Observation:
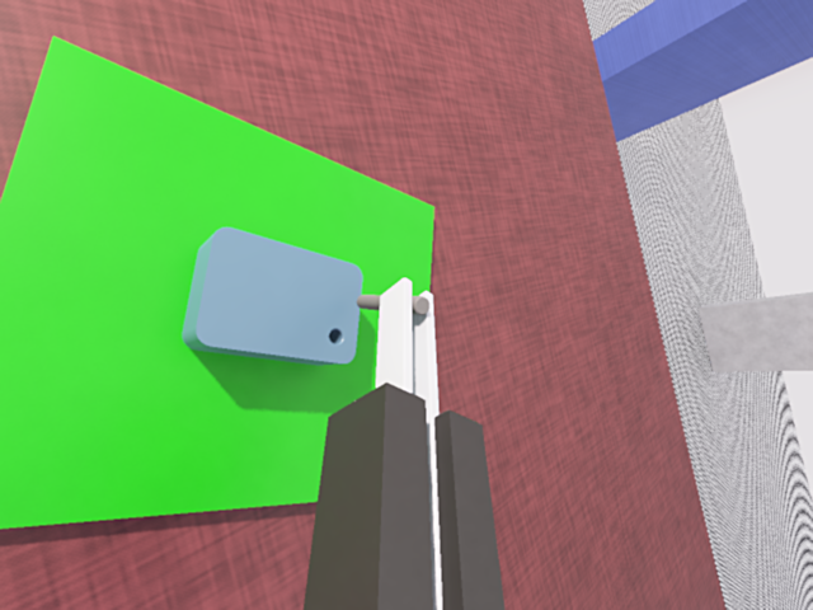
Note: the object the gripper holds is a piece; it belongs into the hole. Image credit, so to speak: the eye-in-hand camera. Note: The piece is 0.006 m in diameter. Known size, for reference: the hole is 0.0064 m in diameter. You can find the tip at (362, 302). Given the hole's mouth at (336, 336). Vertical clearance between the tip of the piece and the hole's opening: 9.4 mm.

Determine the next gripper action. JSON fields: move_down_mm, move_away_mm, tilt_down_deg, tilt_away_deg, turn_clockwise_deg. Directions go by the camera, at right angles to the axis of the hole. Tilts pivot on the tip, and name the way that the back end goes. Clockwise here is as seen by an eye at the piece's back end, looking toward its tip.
{"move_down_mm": 11.7, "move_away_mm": -10.4, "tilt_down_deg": -8, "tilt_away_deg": 11, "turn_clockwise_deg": 0}
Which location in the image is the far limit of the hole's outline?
(342, 334)
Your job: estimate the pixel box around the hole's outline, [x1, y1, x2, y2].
[329, 328, 343, 344]
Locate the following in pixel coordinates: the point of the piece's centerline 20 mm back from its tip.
(384, 303)
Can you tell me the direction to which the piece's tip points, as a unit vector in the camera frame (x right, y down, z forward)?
[-0.49, -0.03, 0.87]
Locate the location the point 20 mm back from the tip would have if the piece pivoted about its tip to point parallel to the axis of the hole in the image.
(391, 294)
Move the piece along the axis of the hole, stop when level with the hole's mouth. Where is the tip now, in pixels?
(351, 305)
